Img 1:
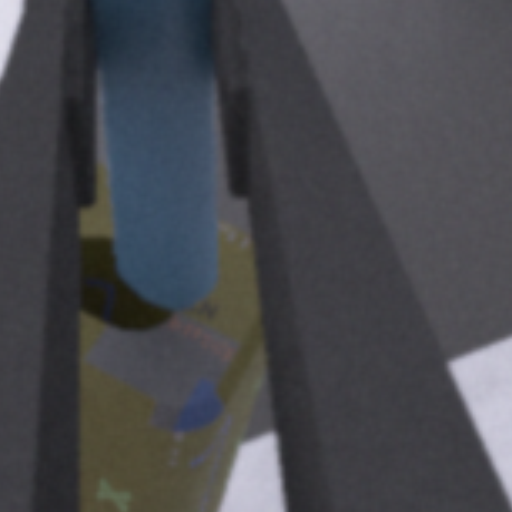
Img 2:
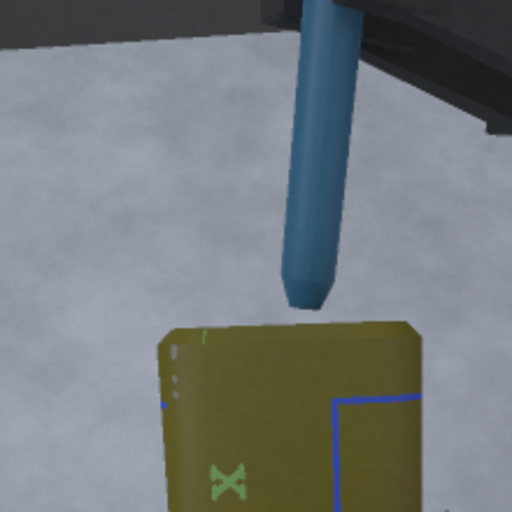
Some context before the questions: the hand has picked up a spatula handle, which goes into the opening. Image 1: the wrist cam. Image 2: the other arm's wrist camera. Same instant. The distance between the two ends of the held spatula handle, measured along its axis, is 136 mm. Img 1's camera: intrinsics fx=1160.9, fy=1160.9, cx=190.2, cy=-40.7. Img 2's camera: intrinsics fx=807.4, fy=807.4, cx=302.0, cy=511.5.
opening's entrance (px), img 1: [114, 281]
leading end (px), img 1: [168, 290]
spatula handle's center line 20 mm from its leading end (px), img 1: [161, 174]
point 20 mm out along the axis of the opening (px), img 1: [136, 163]
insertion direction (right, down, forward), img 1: [-0.16, 0.82, 0.55]
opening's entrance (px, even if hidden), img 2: [307, 326]
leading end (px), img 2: [304, 306]
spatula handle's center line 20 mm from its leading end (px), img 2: [319, 152]
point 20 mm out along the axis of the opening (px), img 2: [302, 166]
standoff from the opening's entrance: 3 mm
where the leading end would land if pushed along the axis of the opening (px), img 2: [305, 327]
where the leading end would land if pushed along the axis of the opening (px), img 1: [165, 306]

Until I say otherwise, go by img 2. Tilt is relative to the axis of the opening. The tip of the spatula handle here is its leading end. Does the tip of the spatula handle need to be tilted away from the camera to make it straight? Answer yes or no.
no

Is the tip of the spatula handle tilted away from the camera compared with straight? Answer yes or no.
yes

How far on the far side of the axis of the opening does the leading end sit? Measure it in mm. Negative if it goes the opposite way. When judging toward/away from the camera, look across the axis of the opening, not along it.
7

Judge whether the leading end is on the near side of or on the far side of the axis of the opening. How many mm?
far side, 7 mm

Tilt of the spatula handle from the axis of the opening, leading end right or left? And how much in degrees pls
left, 7.5°

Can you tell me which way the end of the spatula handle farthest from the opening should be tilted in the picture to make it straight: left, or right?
Left

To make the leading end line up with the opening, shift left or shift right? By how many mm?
0 mm

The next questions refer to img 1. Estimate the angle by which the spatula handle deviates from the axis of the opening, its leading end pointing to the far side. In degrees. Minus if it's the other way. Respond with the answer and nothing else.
4.2

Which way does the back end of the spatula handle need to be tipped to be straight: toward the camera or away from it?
The back end needs to be tipped away from the camera.
